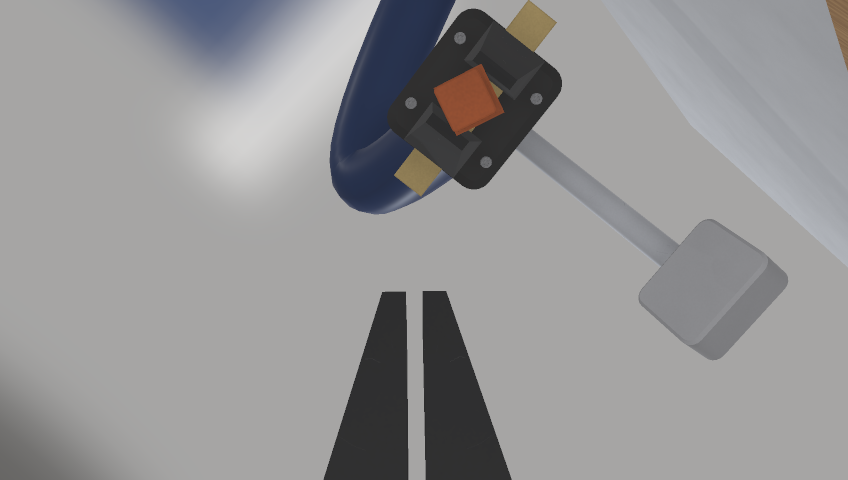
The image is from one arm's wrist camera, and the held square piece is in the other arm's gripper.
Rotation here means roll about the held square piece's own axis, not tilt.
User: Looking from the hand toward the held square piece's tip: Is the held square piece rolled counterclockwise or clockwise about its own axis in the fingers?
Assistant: Counterclockwise
